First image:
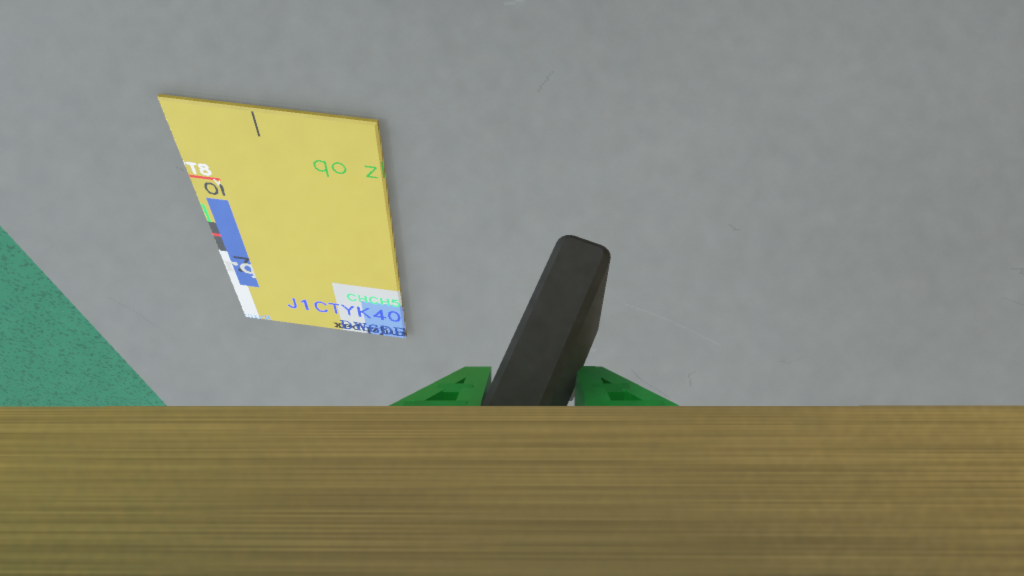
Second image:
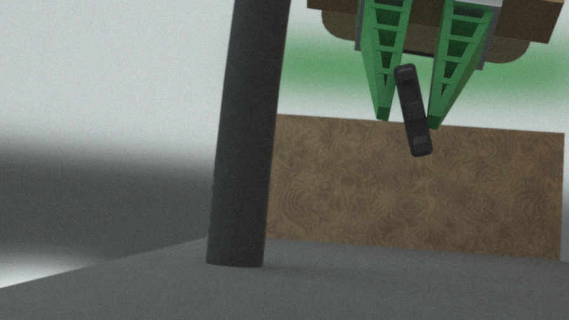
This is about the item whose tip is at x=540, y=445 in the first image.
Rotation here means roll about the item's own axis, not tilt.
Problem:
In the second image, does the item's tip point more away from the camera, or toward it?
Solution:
toward

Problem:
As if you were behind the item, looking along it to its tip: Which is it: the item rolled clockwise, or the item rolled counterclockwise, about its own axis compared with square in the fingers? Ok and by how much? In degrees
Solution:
clockwise, 23 degrees

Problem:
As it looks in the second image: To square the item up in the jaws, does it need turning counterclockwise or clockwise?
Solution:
clockwise

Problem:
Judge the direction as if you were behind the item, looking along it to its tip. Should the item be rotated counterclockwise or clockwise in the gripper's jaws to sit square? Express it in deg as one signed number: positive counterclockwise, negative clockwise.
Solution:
23

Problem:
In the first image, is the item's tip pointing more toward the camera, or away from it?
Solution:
away

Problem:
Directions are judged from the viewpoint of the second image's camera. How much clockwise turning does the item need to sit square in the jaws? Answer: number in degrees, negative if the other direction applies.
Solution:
23
